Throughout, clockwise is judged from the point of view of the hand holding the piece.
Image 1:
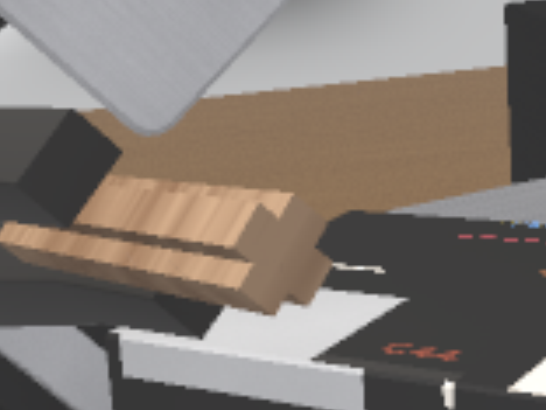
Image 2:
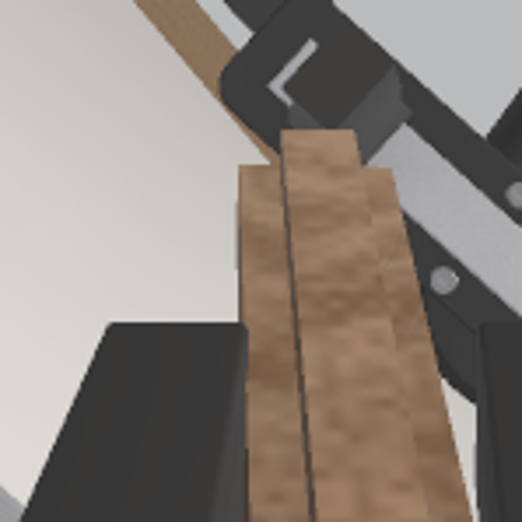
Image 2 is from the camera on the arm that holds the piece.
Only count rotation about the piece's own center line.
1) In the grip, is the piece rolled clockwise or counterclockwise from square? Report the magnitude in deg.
clockwise, 4.2 deg
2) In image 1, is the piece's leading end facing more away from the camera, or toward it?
toward
